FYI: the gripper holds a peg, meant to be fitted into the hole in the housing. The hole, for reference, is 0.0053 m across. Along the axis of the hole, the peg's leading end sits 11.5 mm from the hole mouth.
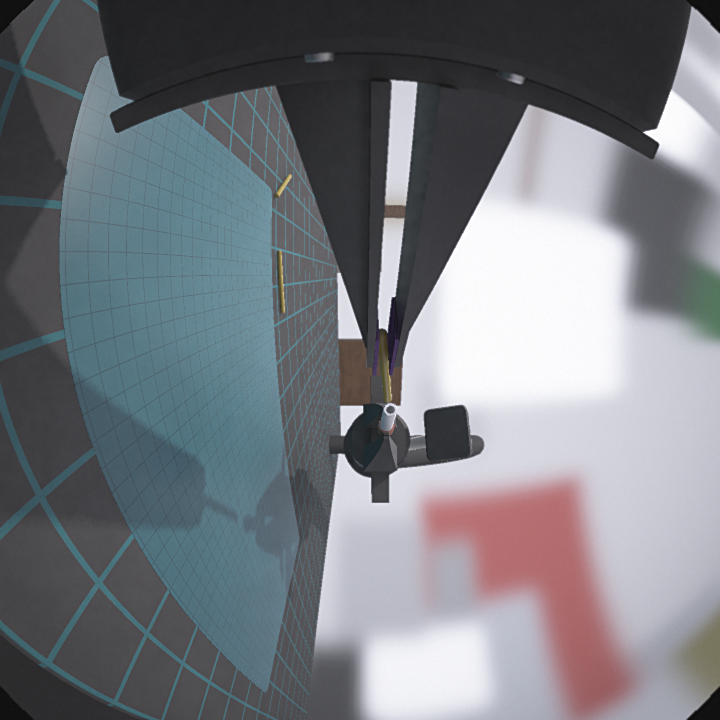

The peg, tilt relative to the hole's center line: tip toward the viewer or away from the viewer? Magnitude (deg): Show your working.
If it were straight, the peg would be seen about 24° from end-on
It's seen about 27° from end-on
Its back end leans 27 - 24 = 3° away from the viewer, so its tip points toward the viewer
=> 3 degrees toward
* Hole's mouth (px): [390, 409]
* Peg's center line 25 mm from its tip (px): [385, 377]
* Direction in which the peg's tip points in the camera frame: [0.12, 0.57, 0.81]
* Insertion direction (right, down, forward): [0.00, 0.51, 0.86]
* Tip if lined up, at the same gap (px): [392, 402]
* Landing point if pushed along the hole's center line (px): [386, 407]
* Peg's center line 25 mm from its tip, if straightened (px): [391, 380]
